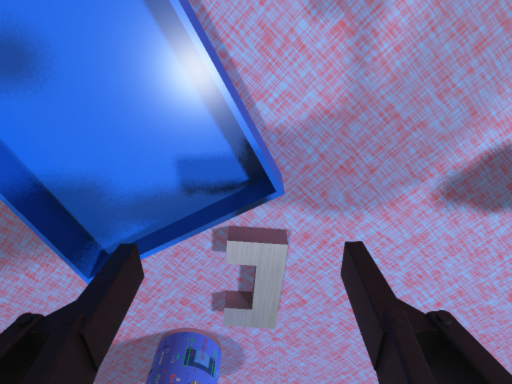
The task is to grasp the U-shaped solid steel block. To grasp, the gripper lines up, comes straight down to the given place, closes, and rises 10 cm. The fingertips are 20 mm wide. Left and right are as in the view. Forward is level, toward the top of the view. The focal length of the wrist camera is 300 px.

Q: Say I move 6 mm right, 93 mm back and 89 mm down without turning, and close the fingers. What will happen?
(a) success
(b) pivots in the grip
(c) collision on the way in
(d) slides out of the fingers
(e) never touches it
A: a

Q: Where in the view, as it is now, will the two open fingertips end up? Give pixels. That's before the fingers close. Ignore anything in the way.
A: (201, 277) and (309, 276)

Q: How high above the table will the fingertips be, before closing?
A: 4 mm
